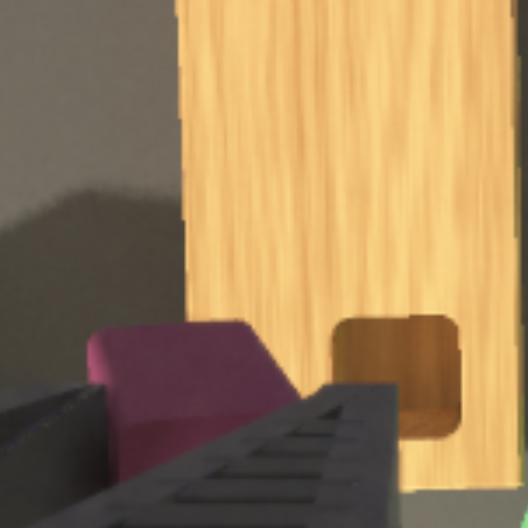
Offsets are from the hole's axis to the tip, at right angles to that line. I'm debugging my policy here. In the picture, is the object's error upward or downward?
Upward

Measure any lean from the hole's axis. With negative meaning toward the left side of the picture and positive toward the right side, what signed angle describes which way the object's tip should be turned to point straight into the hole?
+14.4°

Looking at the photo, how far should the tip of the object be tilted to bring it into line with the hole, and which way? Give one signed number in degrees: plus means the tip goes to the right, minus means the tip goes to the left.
14.4°

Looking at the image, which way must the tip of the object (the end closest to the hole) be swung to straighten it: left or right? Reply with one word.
right

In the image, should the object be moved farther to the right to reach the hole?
Yes

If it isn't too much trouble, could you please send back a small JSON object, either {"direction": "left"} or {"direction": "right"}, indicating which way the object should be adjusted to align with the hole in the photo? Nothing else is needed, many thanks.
{"direction": "right"}

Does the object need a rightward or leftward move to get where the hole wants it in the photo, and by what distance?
Rightward, 12.1 mm
